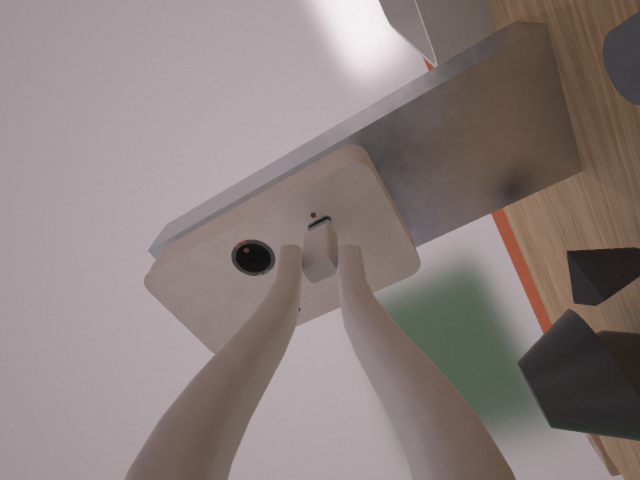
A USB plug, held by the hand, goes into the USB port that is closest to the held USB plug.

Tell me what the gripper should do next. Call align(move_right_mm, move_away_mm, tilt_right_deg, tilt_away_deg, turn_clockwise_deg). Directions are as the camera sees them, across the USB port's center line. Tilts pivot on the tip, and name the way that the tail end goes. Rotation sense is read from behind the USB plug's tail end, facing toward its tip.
align(-0.1, -0.2, 0, 0, 0)
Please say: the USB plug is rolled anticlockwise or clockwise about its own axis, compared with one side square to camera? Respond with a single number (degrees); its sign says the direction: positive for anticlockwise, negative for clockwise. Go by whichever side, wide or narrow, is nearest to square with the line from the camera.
30
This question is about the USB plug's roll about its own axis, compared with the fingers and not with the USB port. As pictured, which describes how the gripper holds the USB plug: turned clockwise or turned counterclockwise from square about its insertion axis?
It's held turned counterclockwise from square.
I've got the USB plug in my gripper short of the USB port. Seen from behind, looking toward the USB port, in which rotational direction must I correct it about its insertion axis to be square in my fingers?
Clockwise
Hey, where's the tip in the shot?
x=319, y=226
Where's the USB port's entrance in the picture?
x=319, y=224
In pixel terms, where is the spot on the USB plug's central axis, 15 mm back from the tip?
x=319, y=248
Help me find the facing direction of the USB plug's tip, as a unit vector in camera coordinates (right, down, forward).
[0.00, -0.51, 0.86]
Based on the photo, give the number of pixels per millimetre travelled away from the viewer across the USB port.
2.5
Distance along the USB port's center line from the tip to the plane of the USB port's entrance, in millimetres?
0.8 mm
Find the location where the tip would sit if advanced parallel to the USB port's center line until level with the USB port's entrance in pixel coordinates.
x=319, y=224
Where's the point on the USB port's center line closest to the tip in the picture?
x=319, y=225
